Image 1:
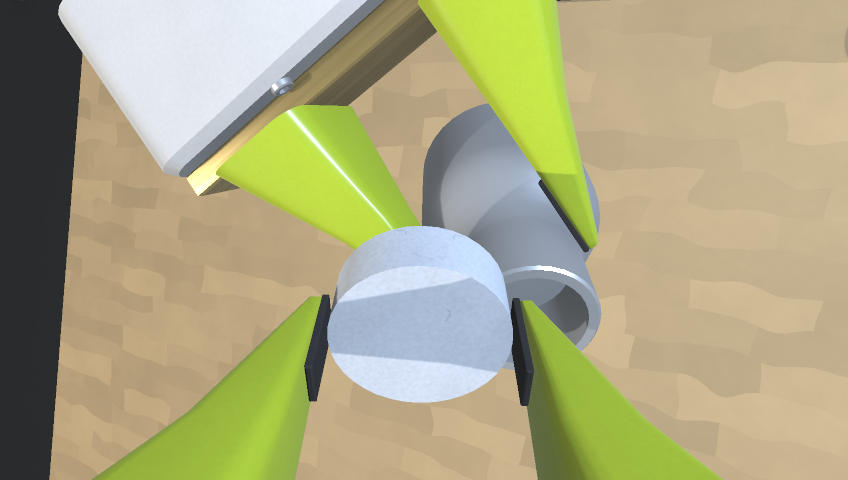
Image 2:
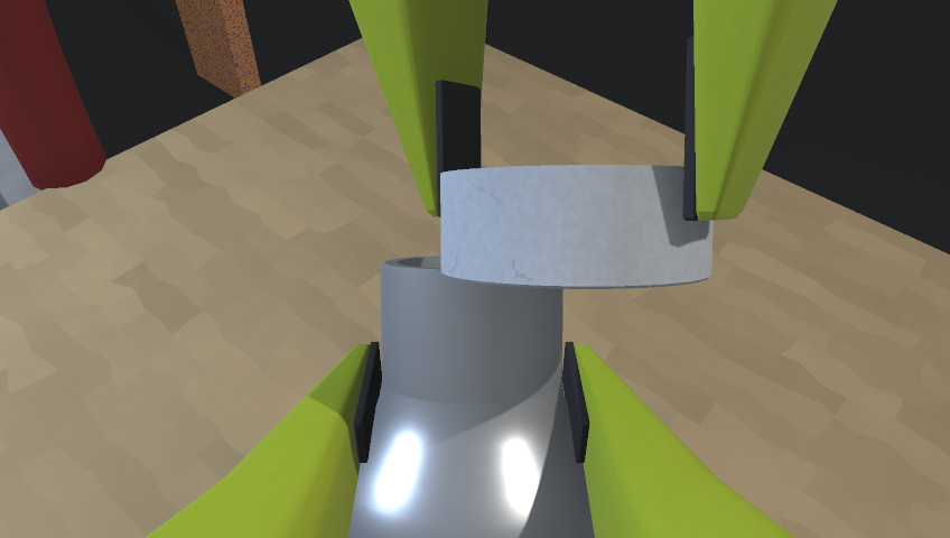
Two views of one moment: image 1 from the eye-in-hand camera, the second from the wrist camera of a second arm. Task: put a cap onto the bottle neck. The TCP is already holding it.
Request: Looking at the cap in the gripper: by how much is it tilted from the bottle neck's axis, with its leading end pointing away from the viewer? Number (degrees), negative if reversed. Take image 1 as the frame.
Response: 0
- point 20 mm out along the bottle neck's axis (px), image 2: (471, 129)
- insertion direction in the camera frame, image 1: [0.01, -0.56, 0.83]
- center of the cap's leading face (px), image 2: (572, 272)
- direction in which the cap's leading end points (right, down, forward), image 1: [0.01, -0.56, 0.83]
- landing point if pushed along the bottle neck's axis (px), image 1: (421, 295)
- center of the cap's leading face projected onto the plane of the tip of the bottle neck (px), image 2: (572, 274)
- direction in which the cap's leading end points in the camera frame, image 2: [0.00, 1.00, 0.09]
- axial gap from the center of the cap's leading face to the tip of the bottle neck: 0.2 mm
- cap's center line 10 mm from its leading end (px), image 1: (420, 331)
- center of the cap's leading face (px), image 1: (421, 296)
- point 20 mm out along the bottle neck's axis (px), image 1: (547, 403)
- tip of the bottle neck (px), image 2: (472, 261)
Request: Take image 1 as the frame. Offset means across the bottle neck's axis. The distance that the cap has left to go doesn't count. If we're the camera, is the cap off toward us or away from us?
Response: toward us
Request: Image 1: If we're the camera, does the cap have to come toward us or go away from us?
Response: away from us
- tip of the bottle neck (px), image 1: (530, 323)
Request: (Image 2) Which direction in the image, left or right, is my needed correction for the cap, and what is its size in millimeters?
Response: Left, 13.7 mm
